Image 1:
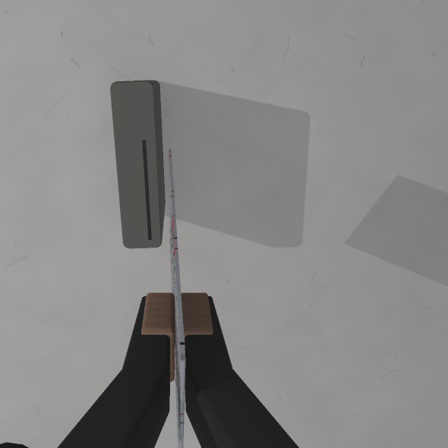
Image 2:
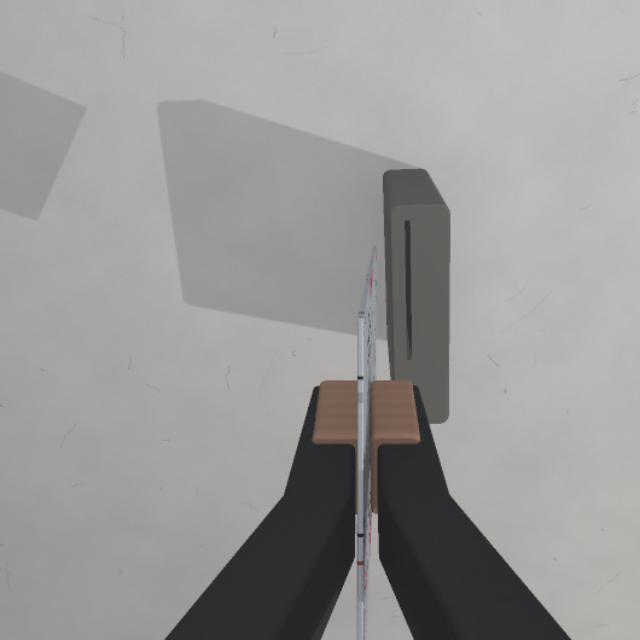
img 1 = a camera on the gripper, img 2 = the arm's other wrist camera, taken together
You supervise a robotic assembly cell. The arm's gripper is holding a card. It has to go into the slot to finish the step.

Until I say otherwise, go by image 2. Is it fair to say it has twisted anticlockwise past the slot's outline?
No

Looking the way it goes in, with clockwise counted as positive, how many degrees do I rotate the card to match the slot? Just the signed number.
-1.8

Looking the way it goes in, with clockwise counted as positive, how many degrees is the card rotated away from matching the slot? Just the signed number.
+1.8

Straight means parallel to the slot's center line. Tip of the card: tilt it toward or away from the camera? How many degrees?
Toward, 15.0°

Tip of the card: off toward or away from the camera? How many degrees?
Away, 15.0°

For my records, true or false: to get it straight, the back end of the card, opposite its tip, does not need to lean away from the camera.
False

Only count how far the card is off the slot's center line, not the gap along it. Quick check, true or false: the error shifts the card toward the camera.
False

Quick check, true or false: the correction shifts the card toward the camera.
True

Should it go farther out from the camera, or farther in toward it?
Farther in toward the camera, 1.5 mm.

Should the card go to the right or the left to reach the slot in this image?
The right

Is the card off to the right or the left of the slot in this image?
The left

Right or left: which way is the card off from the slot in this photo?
It's off to the left.
